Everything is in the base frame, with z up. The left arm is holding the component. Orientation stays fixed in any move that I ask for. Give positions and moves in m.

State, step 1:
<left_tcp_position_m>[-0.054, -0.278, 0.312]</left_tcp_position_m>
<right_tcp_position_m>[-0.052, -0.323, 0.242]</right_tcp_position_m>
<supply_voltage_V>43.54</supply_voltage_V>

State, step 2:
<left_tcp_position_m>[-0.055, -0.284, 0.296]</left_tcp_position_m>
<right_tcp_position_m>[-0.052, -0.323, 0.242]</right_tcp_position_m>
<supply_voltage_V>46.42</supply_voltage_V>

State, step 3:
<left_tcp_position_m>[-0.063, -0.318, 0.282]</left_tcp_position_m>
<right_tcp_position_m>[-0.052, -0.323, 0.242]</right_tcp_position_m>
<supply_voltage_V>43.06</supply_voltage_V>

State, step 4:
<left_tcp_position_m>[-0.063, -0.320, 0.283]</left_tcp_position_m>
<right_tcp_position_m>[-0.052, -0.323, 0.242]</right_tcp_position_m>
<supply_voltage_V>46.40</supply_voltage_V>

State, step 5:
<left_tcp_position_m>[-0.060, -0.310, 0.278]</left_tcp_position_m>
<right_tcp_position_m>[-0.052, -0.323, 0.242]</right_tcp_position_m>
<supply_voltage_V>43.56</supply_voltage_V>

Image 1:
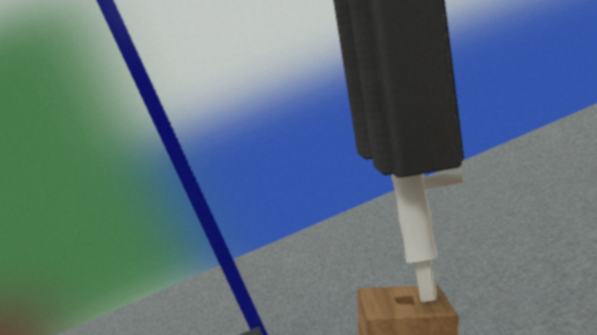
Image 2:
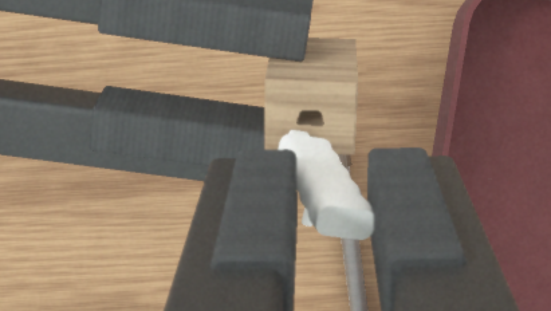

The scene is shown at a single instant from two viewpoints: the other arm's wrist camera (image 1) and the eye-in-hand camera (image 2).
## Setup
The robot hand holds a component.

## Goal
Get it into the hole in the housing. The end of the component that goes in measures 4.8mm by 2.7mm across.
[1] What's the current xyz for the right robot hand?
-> [-0.052, -0.323, 0.242]
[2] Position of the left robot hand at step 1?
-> [-0.054, -0.278, 0.312]
